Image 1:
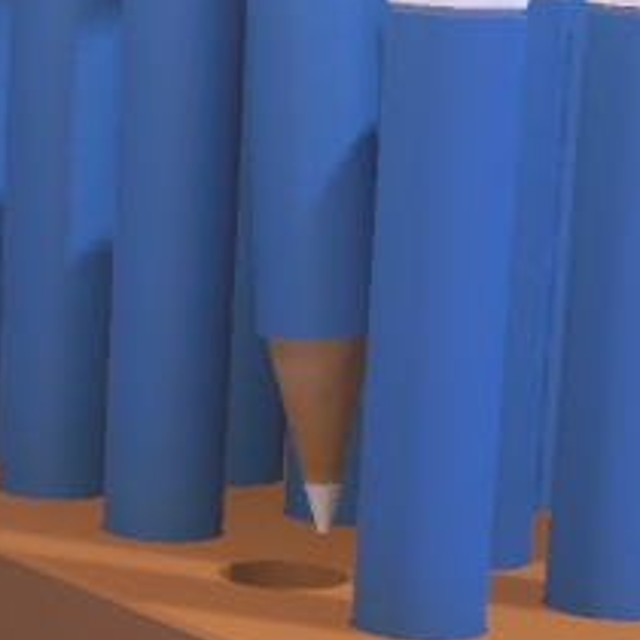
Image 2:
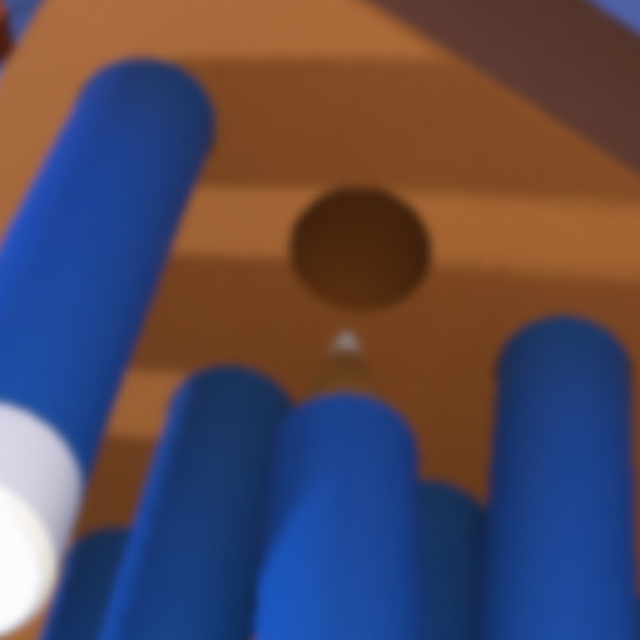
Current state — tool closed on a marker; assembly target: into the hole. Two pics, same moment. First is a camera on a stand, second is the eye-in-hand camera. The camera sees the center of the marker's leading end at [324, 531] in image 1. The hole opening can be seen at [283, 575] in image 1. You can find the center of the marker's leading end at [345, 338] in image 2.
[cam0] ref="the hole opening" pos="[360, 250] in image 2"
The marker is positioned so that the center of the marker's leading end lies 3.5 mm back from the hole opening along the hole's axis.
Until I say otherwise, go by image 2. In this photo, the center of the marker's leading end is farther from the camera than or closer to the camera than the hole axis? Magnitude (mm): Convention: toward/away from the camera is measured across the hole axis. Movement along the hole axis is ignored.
farther, 8.1 mm

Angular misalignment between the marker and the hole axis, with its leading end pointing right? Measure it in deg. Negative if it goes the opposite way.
-5

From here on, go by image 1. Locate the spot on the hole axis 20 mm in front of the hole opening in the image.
[293, 388]

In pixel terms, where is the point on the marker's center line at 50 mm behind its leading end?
[312, 58]

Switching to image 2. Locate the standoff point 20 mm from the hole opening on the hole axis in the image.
[339, 351]

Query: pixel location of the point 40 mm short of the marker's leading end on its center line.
[340, 581]

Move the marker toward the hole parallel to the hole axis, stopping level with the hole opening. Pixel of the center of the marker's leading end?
[349, 320]

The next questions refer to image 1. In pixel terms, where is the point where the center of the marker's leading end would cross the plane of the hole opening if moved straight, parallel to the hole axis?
[322, 563]
